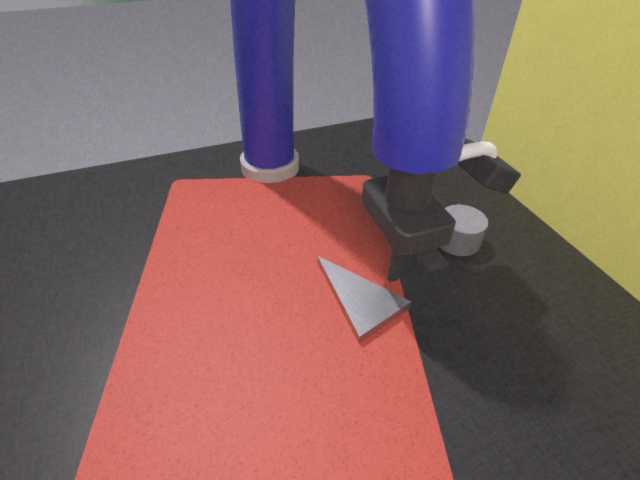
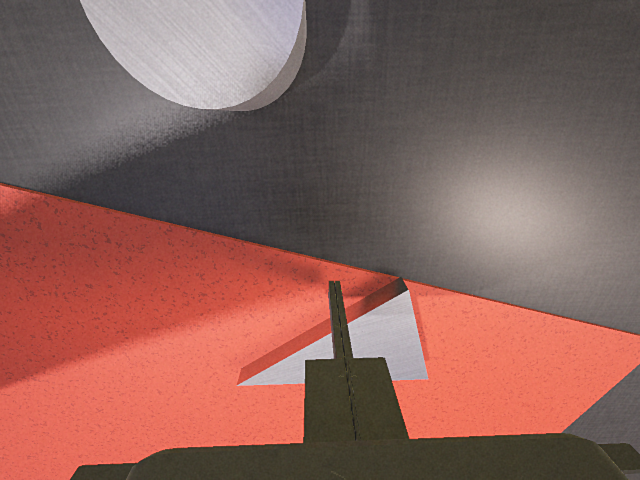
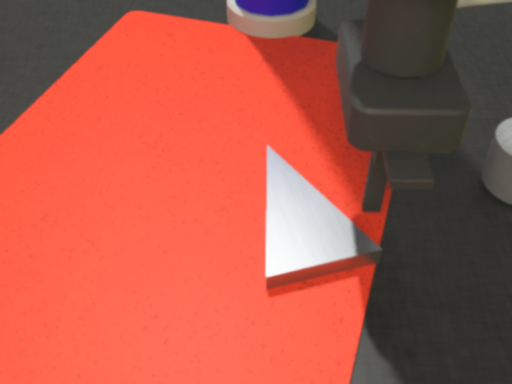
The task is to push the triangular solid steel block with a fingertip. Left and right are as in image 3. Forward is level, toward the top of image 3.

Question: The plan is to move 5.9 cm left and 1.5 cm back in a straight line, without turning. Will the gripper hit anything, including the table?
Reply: Yes
